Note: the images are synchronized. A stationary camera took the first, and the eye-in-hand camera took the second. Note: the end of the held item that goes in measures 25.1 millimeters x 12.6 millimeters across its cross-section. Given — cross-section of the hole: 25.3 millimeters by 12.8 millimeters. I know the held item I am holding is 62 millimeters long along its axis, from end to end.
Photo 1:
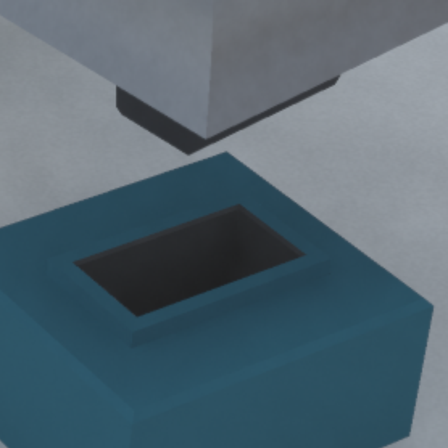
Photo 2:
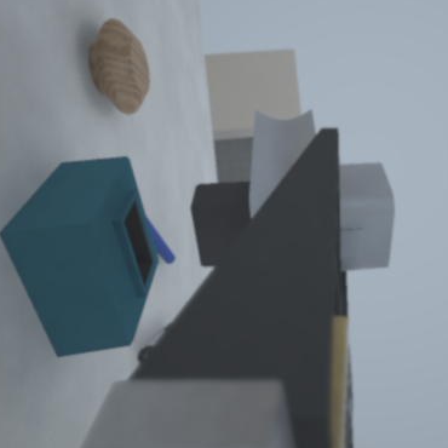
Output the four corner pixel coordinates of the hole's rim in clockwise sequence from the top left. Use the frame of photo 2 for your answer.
[135, 201], [153, 261], [144, 285], [124, 222]
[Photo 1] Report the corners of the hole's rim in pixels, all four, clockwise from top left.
[77, 262], [238, 206], [301, 254], [137, 314]
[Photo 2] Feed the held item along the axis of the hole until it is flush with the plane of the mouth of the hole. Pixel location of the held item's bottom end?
[133, 233]
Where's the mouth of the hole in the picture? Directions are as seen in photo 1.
[189, 258]
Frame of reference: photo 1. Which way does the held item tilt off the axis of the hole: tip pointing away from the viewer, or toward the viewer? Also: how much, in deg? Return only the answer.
Away, 2°
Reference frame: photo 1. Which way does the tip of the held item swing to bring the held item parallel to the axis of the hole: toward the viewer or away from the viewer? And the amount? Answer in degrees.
Toward, 2°
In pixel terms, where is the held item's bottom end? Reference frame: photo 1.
[228, 99]
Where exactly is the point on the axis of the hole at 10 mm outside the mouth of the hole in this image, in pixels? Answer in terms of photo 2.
[171, 239]
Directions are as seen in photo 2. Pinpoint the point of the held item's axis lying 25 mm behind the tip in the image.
[275, 221]
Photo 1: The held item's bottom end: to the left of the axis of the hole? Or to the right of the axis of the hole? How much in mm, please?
Right, 2.6 mm
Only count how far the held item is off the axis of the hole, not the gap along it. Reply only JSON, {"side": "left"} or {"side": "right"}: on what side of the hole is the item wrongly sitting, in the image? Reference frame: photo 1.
{"side": "right"}
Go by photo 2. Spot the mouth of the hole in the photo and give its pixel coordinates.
[139, 243]
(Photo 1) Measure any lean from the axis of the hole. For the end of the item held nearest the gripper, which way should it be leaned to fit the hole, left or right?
right
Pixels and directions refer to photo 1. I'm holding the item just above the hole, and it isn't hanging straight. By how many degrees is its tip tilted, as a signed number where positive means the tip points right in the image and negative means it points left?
3°
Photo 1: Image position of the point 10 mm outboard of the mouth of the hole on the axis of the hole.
[196, 190]
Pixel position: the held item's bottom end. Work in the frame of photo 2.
[198, 226]
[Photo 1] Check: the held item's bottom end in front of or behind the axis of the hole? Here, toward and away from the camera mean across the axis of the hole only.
Behind
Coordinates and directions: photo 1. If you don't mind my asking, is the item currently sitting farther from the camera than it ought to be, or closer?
farther
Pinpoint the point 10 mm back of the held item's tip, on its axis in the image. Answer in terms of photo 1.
[231, 27]
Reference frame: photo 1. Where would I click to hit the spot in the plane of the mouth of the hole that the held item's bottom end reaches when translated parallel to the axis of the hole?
[213, 236]
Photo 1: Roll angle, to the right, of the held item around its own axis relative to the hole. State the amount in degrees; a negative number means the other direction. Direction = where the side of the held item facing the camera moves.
5
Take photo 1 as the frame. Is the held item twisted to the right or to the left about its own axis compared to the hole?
Right
